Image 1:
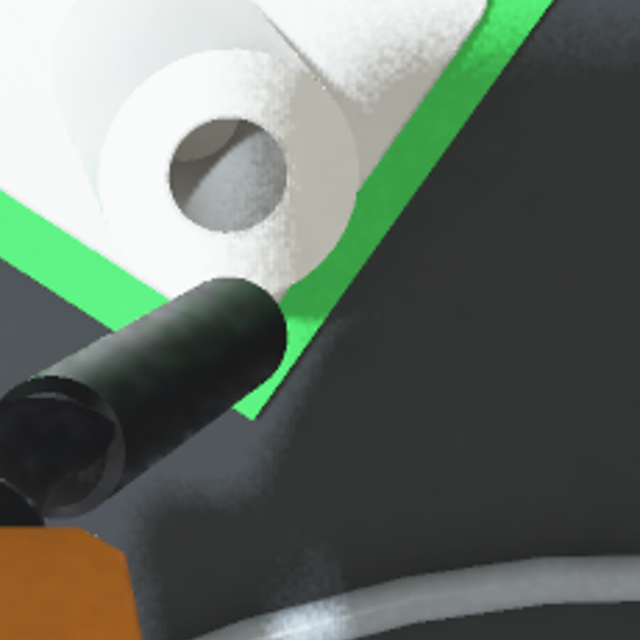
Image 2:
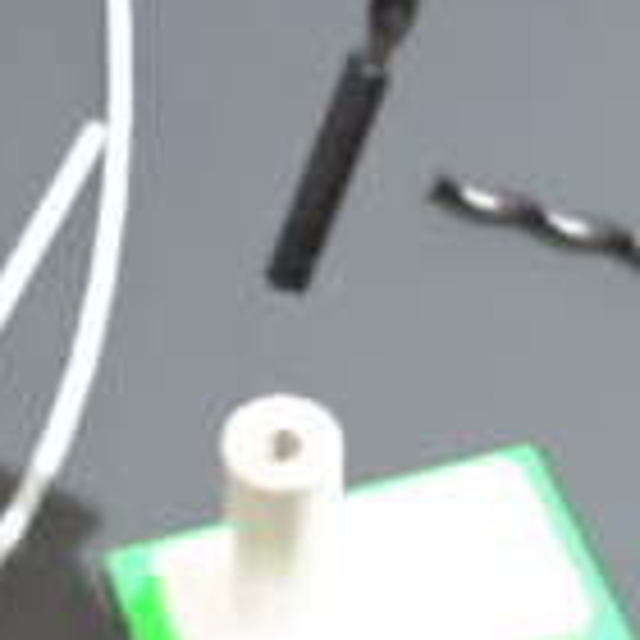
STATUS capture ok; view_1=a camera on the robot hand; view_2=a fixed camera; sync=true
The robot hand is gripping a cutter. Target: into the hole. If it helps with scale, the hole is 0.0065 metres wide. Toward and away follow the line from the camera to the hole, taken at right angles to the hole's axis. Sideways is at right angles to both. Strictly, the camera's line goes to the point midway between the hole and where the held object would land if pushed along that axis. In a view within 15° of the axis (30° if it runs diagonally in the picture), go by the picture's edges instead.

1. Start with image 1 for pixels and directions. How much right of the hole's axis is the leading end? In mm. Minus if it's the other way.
-3.7
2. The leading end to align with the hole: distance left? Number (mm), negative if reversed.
-3.7
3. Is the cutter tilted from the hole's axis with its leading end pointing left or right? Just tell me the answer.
Right
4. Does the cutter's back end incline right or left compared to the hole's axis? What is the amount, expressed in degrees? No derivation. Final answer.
14° left
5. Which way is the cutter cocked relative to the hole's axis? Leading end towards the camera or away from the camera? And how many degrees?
17° away
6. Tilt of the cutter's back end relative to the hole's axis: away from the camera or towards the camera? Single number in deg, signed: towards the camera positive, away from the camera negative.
17
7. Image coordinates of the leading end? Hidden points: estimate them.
(232, 333)
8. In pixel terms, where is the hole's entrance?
(228, 176)
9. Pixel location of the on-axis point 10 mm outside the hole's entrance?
(256, 221)
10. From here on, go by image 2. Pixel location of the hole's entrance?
(281, 443)
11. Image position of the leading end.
(285, 283)
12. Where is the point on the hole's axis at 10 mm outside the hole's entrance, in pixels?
(281, 388)
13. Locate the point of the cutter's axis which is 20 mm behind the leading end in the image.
(339, 145)
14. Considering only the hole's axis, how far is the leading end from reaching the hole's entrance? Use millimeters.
24.4 mm
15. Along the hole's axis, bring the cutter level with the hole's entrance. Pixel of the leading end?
(286, 421)
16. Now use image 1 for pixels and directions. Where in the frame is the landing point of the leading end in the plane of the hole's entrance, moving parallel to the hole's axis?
(168, 209)
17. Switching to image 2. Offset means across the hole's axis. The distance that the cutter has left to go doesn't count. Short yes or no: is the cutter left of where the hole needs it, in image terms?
No
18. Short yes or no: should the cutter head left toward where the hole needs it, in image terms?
Yes
